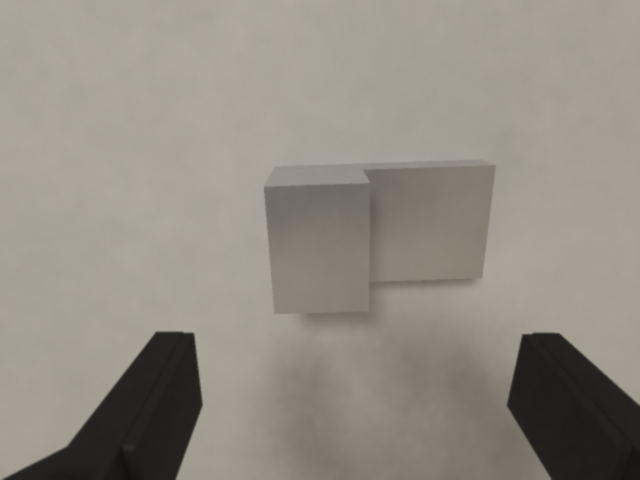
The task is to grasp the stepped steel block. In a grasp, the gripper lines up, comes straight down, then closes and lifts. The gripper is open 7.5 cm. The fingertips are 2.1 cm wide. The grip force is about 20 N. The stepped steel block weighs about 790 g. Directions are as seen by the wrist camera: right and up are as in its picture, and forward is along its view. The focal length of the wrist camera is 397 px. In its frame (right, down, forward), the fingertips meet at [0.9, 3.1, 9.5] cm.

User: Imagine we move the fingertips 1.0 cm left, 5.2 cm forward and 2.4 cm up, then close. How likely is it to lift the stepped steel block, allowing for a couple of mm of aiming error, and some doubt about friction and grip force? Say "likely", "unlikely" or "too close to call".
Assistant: too close to call
